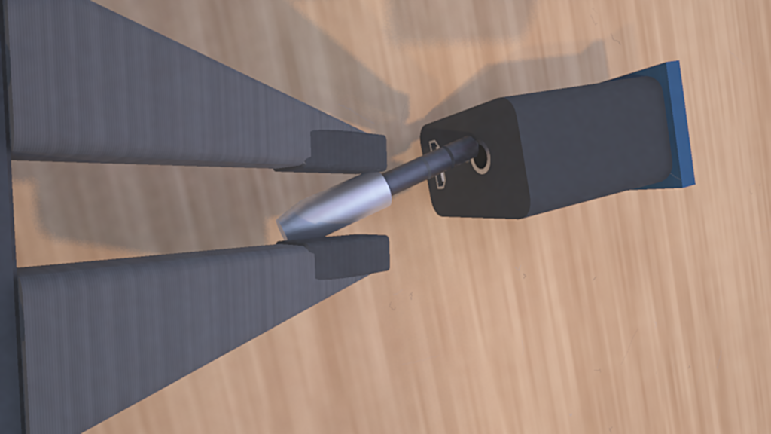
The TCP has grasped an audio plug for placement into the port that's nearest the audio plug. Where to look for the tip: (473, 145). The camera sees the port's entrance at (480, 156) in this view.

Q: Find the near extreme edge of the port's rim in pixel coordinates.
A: (487, 155)
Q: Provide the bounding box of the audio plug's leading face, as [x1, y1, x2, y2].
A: [468, 137, 478, 152]
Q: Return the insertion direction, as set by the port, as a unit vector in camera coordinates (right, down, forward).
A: [0.91, -0.21, 0.36]
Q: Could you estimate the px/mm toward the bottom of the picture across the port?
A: 3.7
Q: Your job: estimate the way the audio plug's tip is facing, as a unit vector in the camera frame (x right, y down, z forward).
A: [0.85, -0.41, 0.33]
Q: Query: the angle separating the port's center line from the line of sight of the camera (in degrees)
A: 56
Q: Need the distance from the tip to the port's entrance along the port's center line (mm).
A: 0.6
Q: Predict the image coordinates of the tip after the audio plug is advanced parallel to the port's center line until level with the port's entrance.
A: (475, 144)
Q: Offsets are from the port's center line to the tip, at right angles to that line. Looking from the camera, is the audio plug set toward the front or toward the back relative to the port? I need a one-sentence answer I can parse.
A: It is set toward the back.
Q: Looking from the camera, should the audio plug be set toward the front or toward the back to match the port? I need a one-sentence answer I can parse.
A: It should be set toward the front.
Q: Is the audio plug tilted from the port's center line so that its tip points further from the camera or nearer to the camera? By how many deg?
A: 0 degrees
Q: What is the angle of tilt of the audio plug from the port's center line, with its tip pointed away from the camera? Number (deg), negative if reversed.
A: 0
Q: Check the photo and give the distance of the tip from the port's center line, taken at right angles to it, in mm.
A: 3.6
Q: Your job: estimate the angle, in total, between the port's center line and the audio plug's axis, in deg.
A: 12
